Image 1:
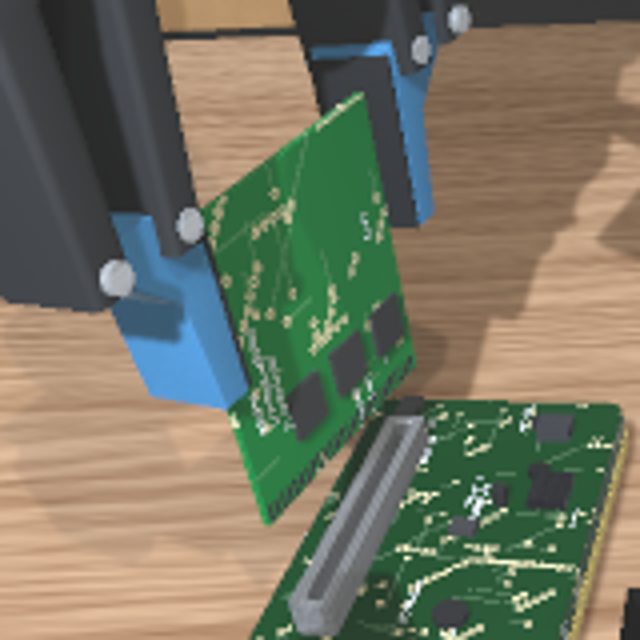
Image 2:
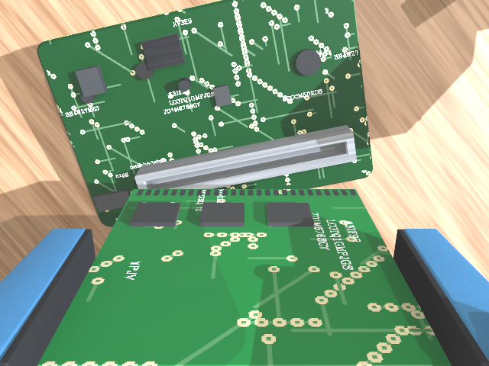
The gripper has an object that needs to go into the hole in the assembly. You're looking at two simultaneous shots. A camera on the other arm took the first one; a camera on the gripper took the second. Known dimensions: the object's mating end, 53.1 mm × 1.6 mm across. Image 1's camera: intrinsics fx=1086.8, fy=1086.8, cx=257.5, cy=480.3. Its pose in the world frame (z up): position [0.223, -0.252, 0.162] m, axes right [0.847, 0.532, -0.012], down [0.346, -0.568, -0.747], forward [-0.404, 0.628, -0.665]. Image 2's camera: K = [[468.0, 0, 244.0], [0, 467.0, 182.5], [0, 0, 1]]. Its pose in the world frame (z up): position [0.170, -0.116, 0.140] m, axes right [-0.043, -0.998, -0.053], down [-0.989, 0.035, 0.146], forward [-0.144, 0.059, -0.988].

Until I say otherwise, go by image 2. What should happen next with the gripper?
Twist the object 12.0° counterclockwise, as seen from its tail end. Then push it straight in.

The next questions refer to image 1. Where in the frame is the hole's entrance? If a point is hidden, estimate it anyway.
(361, 502)

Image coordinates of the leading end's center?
(345, 440)

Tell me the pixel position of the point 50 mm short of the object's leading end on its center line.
(284, 194)

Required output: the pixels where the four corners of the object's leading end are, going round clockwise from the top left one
(408, 367), (415, 368), (273, 525), (265, 523)

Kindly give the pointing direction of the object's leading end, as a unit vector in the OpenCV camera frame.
[0.25, 0.79, 0.57]

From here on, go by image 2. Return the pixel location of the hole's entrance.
(244, 168)

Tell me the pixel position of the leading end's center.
(244, 191)

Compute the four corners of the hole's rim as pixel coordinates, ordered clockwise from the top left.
(145, 182), (345, 142), (346, 154), (148, 193)

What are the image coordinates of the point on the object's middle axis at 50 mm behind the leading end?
(244, 335)

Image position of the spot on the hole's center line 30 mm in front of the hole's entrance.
(244, 219)

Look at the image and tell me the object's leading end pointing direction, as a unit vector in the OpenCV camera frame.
[0.00, -0.39, 0.92]

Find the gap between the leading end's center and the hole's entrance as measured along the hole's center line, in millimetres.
15.0 mm

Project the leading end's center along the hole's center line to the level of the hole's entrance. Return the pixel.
(244, 169)

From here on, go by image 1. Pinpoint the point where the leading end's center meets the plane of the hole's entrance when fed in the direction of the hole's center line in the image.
(361, 501)

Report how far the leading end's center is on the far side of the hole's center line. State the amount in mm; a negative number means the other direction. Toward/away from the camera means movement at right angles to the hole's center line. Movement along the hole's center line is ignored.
0.2
